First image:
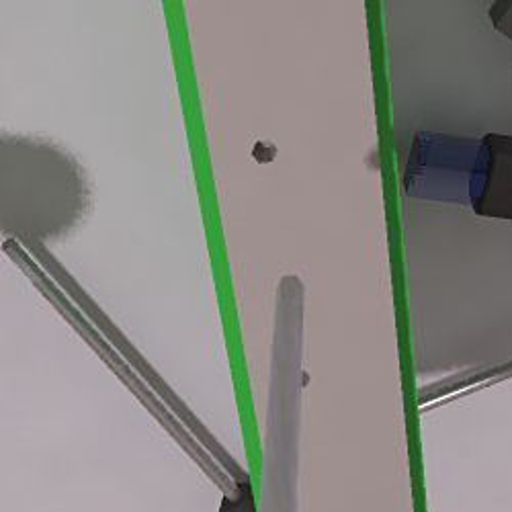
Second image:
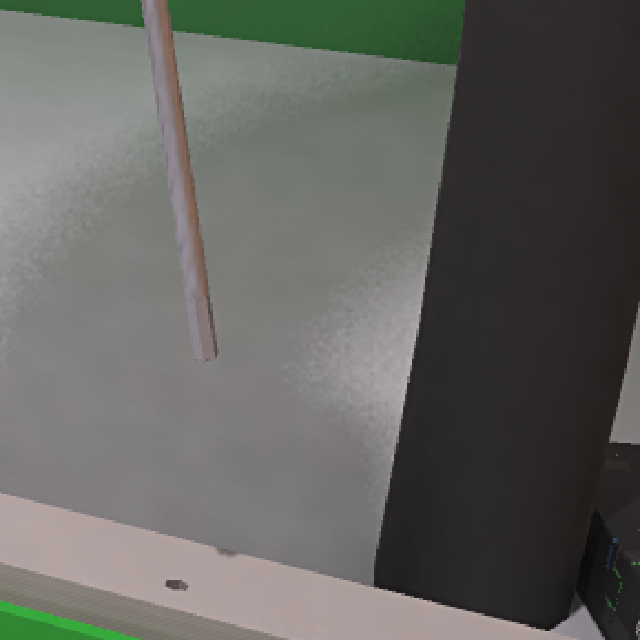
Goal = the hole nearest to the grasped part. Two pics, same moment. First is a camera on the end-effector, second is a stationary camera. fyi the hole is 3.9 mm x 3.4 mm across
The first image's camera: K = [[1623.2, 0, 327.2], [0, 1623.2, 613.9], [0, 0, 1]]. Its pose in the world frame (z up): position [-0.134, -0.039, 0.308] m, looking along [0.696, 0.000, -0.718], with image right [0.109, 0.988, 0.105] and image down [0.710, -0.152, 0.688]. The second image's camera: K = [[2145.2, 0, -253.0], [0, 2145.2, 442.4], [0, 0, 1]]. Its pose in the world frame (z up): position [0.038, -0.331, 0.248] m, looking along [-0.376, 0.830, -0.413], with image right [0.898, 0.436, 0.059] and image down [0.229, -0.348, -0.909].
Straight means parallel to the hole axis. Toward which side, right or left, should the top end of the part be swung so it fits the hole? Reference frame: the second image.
right

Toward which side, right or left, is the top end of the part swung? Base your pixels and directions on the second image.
left

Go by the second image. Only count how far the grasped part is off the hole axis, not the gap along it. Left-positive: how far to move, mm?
-1 mm

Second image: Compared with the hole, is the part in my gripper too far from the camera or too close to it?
It's too far from the camera.

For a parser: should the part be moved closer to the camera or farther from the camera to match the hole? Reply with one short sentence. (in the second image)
It should be moved closer to the camera.

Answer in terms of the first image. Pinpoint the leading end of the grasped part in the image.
[290, 287]

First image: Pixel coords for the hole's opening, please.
[264, 151]

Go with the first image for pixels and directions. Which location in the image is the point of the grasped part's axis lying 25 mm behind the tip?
[286, 355]

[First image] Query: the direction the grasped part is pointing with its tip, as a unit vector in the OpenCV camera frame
[0.00, -0.48, 0.88]

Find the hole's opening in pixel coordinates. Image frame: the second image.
[176, 585]

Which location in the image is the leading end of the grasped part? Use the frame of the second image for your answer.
[206, 357]

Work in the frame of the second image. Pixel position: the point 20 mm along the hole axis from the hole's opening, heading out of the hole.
[195, 467]

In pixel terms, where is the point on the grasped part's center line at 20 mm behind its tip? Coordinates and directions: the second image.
[187, 228]

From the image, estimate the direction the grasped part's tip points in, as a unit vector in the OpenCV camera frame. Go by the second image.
[0.21, 0.91, 0.35]

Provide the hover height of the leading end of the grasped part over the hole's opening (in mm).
37

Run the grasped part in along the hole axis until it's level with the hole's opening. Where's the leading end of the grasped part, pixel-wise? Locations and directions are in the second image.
[170, 582]

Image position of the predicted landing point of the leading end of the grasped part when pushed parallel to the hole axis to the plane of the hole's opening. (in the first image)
[267, 144]

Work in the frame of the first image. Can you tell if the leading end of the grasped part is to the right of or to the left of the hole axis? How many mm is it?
1 mm right
